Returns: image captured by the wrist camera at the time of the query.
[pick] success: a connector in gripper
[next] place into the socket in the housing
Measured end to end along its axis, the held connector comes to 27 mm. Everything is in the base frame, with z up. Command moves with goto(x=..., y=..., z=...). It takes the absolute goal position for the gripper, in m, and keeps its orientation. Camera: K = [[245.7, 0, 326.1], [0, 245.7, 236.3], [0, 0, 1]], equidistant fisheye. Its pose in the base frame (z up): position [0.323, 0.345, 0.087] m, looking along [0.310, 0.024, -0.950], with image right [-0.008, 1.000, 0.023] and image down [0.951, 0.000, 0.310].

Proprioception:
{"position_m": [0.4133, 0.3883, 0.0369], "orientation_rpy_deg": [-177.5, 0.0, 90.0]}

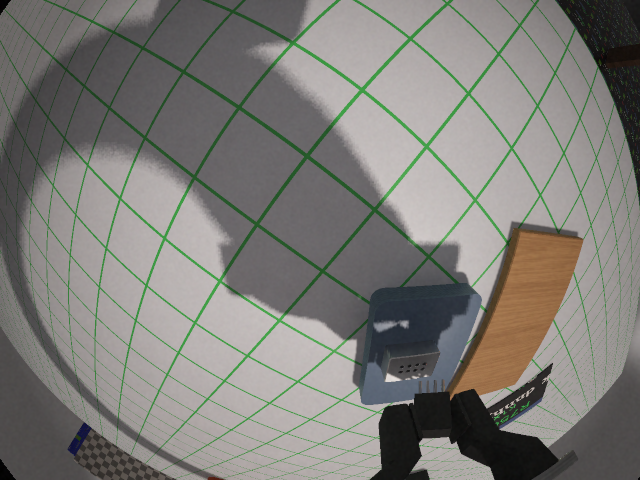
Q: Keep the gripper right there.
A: goto(x=0.4133, y=0.3883, z=0.0369)
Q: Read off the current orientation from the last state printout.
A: [-177.5, 0.0, 90.0]
